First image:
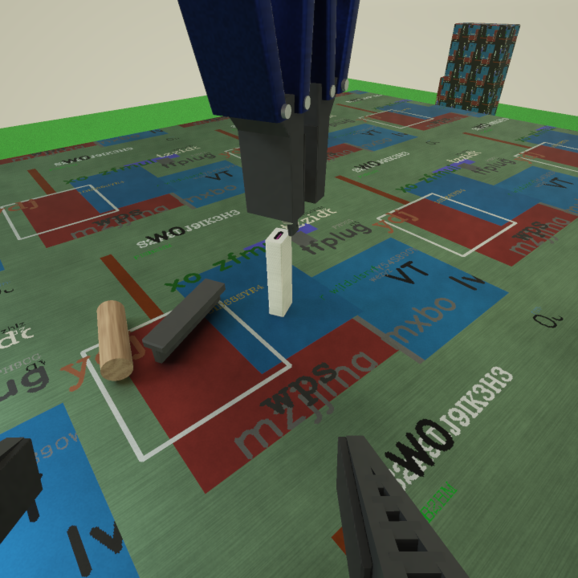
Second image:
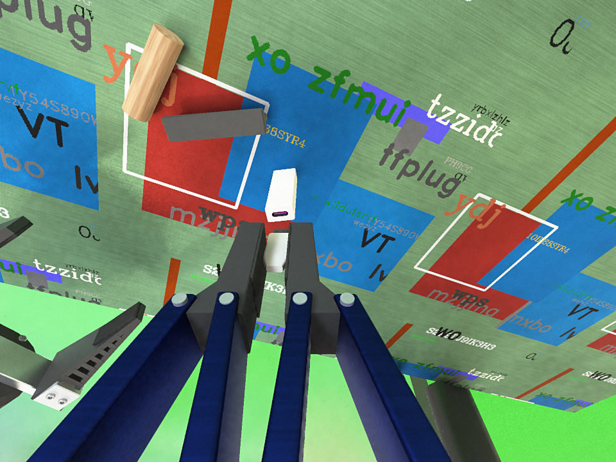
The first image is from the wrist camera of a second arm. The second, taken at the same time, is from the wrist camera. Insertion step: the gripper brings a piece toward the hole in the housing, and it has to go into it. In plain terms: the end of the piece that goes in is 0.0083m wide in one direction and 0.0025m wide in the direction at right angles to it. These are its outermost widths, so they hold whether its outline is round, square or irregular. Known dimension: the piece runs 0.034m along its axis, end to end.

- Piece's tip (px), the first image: (293, 232)
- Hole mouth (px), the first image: (278, 235)
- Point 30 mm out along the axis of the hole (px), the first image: (276, 177)
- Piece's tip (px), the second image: (281, 230)
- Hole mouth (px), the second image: (280, 214)
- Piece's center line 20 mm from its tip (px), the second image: (277, 251)
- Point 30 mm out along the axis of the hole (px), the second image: (274, 251)
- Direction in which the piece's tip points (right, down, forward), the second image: [0.00, -0.48, 0.87]
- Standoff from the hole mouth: 3.3 mm
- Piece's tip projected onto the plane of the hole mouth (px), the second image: (281, 227)
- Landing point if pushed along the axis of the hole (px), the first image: (293, 238)
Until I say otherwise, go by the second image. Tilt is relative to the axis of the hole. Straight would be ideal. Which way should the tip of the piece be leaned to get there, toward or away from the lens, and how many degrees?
Toward the lens, 7°
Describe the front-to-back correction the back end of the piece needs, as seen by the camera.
Leaning away from the camera
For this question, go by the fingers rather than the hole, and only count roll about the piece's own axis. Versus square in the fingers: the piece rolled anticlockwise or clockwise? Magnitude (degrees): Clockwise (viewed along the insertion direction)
0°
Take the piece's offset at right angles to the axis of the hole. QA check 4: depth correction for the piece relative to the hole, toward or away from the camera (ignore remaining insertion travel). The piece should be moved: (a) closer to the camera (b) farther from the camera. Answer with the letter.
a
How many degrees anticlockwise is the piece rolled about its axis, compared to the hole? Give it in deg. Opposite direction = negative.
-7
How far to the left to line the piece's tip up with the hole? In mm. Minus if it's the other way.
1.8
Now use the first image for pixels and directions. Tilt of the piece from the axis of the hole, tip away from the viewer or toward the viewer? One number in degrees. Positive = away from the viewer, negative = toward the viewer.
-3
